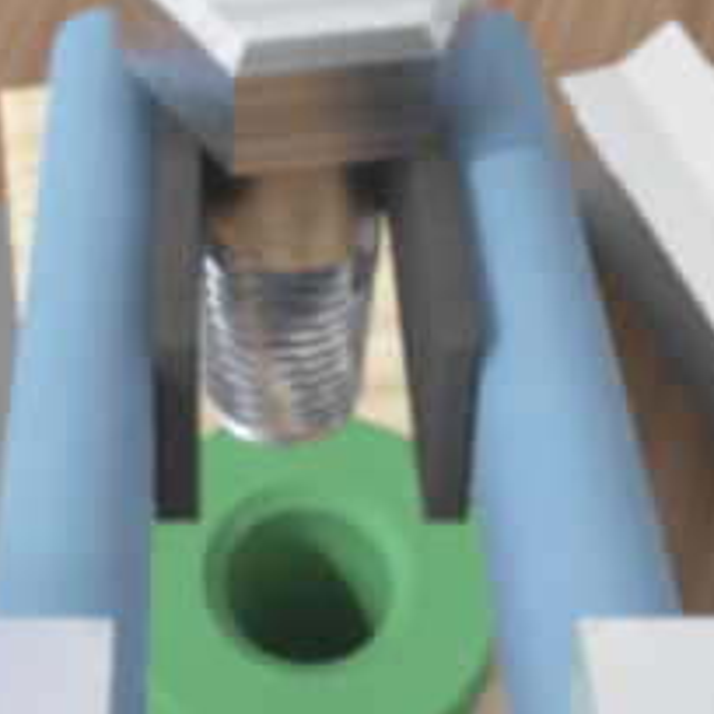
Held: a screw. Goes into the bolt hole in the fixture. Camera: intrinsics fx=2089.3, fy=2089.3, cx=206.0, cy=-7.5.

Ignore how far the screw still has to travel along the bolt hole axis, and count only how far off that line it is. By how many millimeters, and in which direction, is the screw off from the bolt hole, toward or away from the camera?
6.8 mm away from the camera

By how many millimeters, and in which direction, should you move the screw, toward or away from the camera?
6.8 mm toward the camera

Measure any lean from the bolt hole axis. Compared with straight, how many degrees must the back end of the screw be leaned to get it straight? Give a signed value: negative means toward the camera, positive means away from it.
+2°

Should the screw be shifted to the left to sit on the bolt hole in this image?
No

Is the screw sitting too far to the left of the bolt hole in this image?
Yes

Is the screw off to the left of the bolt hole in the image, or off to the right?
It's off to the left.
